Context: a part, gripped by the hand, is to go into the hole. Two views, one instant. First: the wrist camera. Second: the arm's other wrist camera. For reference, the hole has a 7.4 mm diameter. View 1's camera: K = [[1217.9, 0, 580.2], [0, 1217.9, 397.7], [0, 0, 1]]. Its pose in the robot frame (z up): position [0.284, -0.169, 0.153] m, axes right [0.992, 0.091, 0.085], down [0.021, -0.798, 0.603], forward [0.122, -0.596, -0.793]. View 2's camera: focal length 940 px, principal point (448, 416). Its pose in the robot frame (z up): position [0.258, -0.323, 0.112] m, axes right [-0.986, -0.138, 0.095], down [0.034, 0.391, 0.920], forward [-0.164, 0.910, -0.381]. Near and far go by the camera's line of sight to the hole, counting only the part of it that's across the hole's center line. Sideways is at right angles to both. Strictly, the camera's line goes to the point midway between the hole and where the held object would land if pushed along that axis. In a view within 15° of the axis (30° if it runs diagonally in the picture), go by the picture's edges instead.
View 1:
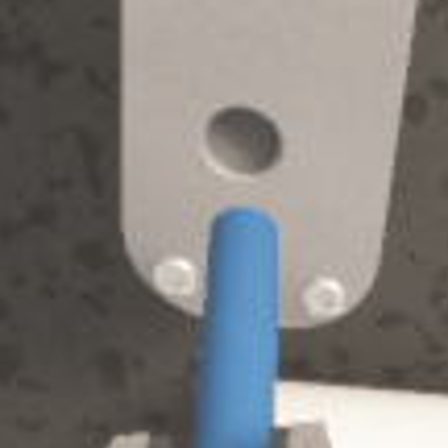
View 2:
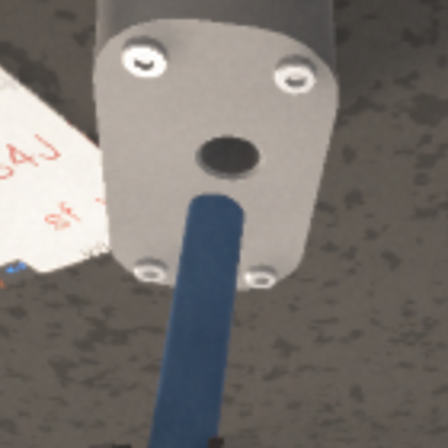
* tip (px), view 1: (244, 233)
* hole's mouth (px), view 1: (242, 144)
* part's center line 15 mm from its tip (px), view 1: (239, 339)
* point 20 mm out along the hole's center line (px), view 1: (211, 242)
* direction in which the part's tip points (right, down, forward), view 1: [-0.16, -0.72, 0.68]
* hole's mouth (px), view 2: (230, 159)
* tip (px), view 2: (216, 213)
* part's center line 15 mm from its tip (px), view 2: (201, 315)
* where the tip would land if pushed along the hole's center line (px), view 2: (216, 137)
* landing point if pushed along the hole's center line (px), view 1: (258, 181)
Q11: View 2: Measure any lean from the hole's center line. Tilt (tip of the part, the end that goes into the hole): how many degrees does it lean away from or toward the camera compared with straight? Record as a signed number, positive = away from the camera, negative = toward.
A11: 8°
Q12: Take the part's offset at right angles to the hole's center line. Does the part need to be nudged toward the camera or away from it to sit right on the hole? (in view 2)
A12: Away from it
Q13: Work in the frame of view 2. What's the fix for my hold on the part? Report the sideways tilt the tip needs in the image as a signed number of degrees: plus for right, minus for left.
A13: -6°
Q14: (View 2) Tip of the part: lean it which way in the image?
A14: Left
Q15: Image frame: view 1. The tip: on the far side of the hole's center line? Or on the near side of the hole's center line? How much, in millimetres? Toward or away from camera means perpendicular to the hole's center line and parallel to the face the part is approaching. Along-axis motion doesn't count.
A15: 3.5 mm to the far side
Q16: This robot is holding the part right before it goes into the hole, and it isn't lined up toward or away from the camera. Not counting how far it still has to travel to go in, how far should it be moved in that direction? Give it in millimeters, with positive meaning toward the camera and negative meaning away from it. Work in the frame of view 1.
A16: +3.5 mm
